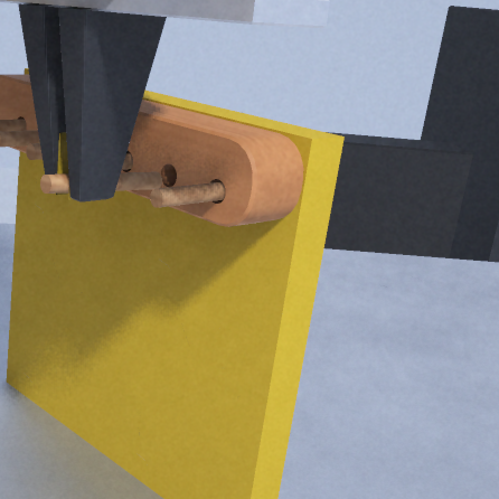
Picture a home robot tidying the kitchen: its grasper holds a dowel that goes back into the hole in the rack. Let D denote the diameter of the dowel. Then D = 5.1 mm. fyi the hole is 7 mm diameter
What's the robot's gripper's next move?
Tilt the dowel's rear end 3° toward the bottom of the picture, pivoting on its leading end. Move the dowel 1.1 mm toward the top of the picture. Then guide it straight in.
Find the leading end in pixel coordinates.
x=156, y=180
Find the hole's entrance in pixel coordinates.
x=168, y=175
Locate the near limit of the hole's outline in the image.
x=176, y=174
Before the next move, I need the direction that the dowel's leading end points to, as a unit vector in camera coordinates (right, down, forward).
[0.78, -0.10, 0.62]
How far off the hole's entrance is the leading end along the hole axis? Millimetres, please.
4.8 mm
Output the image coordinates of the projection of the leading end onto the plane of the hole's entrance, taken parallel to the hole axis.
x=168, y=179
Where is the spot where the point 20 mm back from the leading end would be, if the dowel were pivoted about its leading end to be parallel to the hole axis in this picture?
x=103, y=185
